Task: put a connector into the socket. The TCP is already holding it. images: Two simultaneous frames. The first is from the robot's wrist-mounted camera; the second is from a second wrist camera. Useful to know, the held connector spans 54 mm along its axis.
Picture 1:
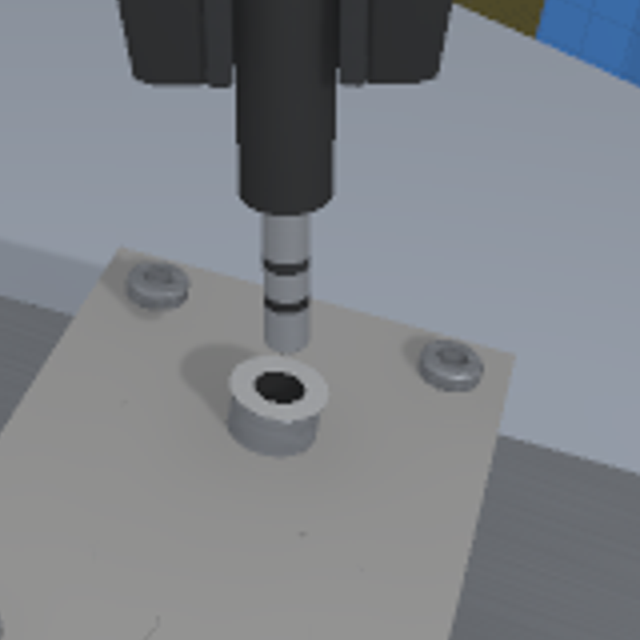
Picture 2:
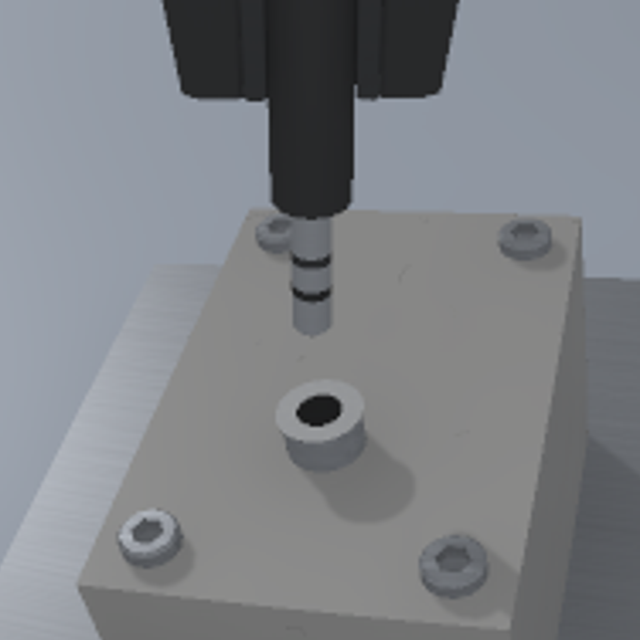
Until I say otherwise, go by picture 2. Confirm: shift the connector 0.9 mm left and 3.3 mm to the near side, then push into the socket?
Not yet. Swing the connector's back end 9° left, pivoting on its tip. Then make that move, and push it straight in.
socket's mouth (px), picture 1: [279, 387]
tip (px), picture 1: [286, 344]
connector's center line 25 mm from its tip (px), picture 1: [285, 53]
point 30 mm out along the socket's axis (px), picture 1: [342, 58]
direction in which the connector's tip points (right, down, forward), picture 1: [0.01, 0.75, 0.67]
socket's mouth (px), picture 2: [319, 410]
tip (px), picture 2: [312, 327]
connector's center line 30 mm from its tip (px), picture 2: [310, 23]
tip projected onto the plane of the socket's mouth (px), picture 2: [324, 384]
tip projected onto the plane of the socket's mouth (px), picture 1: [273, 413]
